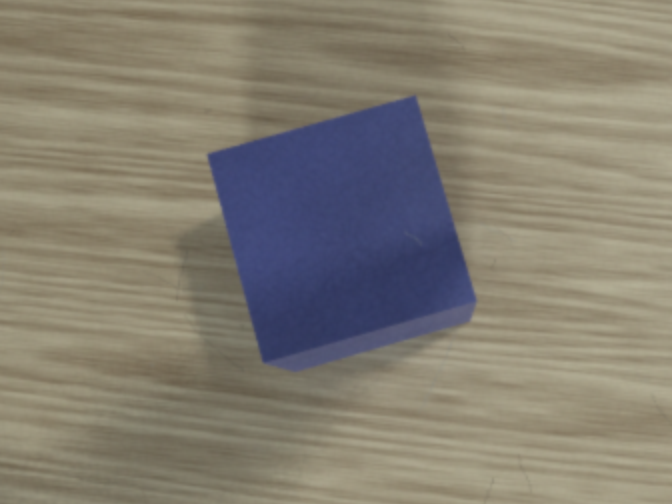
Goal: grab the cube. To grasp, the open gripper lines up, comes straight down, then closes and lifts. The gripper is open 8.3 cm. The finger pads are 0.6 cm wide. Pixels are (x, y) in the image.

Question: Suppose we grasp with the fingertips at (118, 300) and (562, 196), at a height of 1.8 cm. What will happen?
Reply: It's held firmly, and lifts cleanly.
